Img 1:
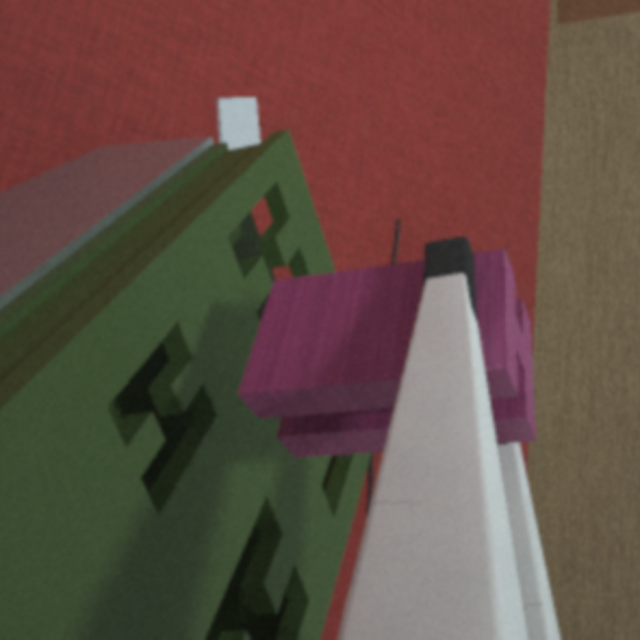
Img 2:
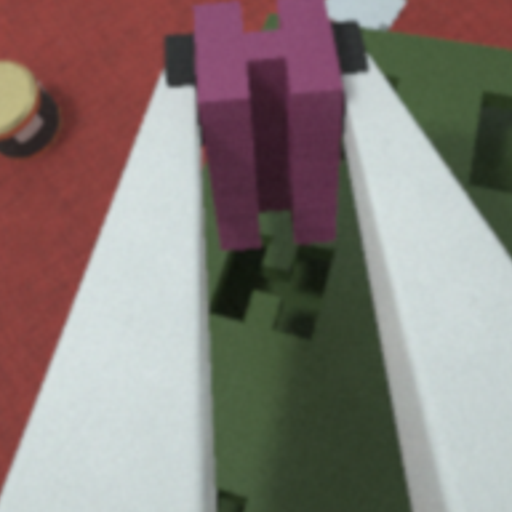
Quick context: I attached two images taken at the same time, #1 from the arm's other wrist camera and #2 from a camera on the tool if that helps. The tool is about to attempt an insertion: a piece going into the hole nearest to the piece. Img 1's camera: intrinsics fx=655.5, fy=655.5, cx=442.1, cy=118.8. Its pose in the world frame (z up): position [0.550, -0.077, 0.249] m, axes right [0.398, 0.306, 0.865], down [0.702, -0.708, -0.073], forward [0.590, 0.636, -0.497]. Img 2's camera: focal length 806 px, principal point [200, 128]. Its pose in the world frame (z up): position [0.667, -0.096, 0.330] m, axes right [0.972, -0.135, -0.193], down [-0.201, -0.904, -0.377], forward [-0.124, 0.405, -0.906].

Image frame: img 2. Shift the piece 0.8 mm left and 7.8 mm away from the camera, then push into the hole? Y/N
No. That move goes the wrong way. Swing the piece's back end 2 degrees away from the camera, pivoting on its tip. Twist it 21 degrees clockwise, as seen from its back end. Move the piece 0.8 mm left and 7.8 mm toward the camera. Then push it straight in.
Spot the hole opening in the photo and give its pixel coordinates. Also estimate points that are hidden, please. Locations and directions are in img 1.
[170, 412]
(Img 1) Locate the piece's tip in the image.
[284, 367]
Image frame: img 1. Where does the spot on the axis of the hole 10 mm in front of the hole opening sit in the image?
[212, 406]
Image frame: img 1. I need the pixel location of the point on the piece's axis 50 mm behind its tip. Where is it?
[513, 343]
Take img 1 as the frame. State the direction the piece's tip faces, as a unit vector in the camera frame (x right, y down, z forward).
[-0.96, 0.18, 0.22]
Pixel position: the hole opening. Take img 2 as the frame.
[272, 279]
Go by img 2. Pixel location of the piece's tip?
[272, 198]
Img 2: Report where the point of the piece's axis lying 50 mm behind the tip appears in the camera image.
[264, 50]
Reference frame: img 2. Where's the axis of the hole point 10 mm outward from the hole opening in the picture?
[271, 258]
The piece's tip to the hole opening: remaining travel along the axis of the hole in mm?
23.8 mm
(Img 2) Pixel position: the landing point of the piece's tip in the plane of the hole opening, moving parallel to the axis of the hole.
[274, 253]
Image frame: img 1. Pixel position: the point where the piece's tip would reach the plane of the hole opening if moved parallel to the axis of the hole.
[185, 381]
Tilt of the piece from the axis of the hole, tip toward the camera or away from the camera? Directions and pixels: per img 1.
Away
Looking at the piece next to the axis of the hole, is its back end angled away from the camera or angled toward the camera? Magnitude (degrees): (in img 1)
Toward, 2 degrees
